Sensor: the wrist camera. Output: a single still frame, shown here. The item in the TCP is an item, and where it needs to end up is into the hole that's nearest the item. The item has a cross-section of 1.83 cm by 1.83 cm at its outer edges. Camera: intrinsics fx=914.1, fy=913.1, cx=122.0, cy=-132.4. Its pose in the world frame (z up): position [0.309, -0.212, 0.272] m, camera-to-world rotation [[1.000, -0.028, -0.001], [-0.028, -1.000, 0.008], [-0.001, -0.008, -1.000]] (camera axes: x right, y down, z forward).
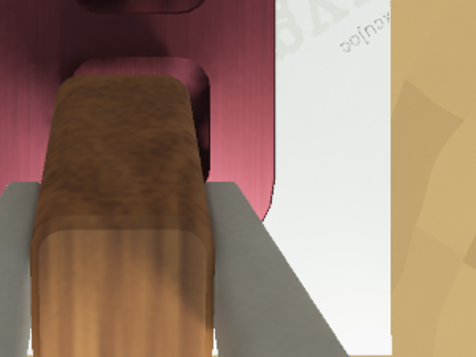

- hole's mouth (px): [140, 127]
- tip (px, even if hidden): [122, 134]
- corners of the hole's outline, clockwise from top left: [70, 57], [210, 57], [210, 197], [70, 197]
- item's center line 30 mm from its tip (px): [122, 266]
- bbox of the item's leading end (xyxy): [62, 78, 182, 189]
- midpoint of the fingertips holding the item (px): [122, 211]
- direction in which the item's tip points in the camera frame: [0.00, -0.18, 0.98]
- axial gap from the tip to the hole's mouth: 4.7 mm
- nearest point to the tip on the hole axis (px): [140, 136]
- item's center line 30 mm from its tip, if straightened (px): [122, 215]
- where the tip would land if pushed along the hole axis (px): [122, 125]
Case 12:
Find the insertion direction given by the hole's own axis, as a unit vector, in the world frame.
[0.00, 0.00, -1.00]
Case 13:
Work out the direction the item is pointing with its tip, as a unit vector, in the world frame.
[0.00, 0.19, -0.98]
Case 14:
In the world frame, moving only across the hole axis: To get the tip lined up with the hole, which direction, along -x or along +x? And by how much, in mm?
+x, 2.5 mm
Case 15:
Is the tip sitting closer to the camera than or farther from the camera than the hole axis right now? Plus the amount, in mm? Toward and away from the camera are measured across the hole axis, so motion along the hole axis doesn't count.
closer, 0.4 mm
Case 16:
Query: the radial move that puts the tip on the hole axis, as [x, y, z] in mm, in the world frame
[2.5, -0.4, 0.0]
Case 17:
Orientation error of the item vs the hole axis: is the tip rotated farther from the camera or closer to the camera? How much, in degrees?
closer, 10.8 degrees
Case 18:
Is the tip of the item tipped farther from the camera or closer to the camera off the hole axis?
closer
